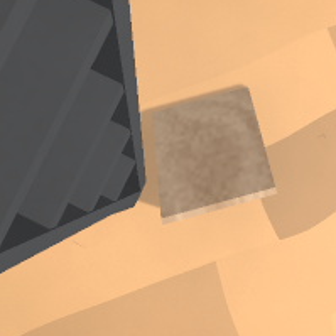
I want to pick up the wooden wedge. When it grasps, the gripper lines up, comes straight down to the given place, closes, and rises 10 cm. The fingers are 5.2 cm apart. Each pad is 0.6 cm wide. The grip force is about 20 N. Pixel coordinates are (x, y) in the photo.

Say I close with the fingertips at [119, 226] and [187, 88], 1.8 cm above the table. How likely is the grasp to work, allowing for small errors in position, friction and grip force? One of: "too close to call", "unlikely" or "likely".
unlikely
